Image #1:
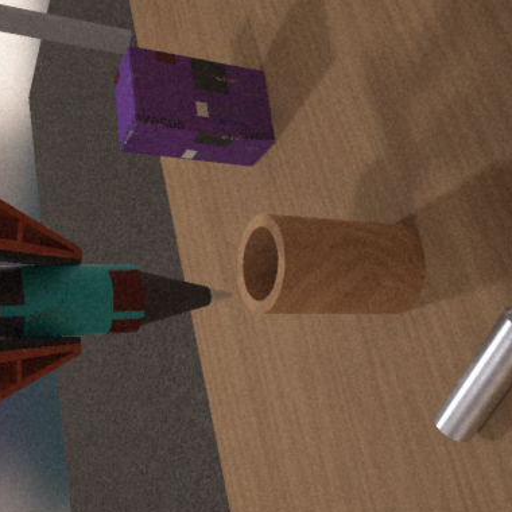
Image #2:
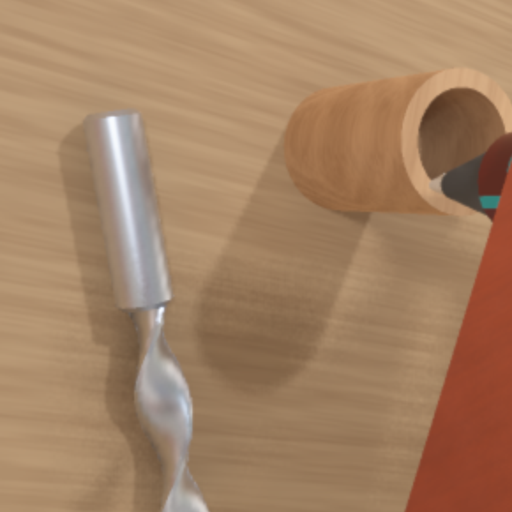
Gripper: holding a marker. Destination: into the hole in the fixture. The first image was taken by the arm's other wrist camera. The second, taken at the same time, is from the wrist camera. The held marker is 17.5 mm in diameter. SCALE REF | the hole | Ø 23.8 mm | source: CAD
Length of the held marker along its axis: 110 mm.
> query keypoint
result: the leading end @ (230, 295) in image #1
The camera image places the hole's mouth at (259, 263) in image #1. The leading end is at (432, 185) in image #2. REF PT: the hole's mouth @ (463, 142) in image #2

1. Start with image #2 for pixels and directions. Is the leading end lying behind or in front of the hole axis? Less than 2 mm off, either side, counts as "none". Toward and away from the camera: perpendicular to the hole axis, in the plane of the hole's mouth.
in front

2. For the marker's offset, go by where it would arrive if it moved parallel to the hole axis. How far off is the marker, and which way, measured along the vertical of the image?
9 mm toward the bottom

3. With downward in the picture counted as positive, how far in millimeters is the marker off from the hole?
+9 mm

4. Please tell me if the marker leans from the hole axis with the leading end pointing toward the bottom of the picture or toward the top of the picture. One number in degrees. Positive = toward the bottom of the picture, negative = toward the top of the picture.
1
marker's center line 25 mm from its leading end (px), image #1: (144, 298)
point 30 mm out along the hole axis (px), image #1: (171, 260)
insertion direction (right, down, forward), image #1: [0.89, 0.00, 0.46]
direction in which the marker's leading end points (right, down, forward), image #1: [0.88, -0.04, 0.48]
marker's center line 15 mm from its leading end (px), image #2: (477, 184)
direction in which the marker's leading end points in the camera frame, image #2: [-0.52, -0.02, 0.85]
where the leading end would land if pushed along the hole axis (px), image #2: (375, 184)
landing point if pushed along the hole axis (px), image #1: (294, 296)

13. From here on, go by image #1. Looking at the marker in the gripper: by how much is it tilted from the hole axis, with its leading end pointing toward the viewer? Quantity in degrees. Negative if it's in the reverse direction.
-1
